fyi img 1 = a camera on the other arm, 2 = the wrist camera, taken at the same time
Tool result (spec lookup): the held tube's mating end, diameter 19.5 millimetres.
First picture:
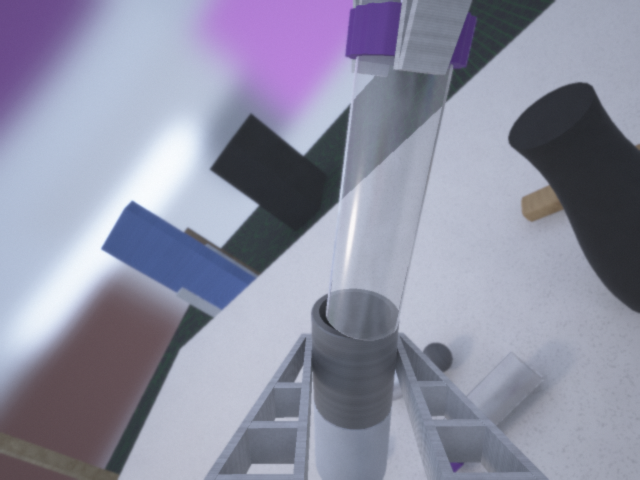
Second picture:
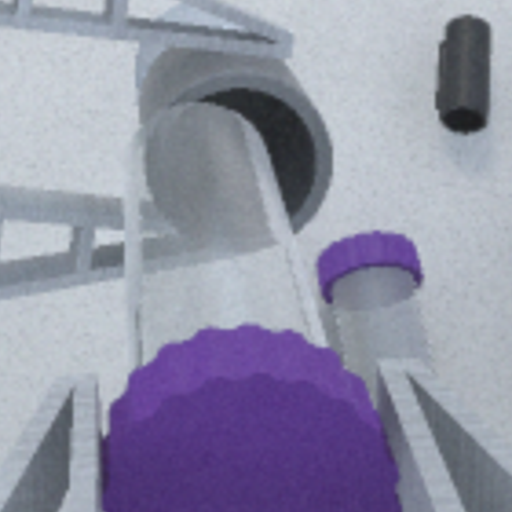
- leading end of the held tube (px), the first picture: (361, 319)
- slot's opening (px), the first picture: (354, 310)
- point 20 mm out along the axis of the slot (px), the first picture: (356, 247)
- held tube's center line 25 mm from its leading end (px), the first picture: (375, 234)
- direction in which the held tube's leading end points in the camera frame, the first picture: [-0.09, 0.92, 0.38]
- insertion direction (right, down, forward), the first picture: [0.01, 0.92, 0.40]
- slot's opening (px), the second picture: (239, 164)
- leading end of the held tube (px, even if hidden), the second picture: (195, 169)
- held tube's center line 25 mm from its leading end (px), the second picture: (209, 253)
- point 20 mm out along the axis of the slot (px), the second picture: (255, 210)
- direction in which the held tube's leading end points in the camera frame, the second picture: [0.00, -0.26, 0.97]
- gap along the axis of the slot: 1 mm
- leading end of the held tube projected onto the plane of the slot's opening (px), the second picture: (194, 166)
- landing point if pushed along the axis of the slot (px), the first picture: (361, 323)
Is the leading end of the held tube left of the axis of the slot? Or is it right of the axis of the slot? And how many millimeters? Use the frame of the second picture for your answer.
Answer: 6 mm left
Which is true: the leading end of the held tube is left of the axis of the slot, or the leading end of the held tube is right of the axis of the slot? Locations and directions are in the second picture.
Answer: left
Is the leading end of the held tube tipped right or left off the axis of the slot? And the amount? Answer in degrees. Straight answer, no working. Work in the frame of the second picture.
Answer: 2 degrees right
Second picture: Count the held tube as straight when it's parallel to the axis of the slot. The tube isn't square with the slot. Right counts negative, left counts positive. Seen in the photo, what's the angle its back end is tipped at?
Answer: 2°
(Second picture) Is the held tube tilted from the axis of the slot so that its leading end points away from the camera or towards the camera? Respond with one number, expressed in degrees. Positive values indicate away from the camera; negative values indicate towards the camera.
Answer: -6
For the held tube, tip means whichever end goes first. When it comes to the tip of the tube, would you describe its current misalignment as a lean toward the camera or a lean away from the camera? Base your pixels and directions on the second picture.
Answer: Toward
